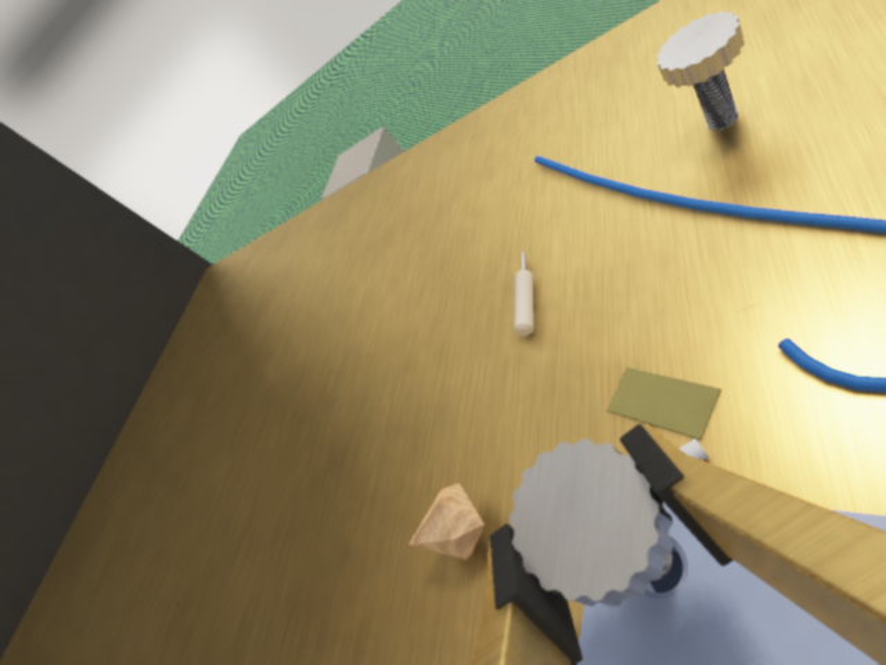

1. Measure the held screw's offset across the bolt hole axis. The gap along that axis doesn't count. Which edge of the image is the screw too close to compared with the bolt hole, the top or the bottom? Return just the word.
top
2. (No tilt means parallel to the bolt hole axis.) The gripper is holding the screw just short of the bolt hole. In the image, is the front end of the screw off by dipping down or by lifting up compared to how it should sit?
up
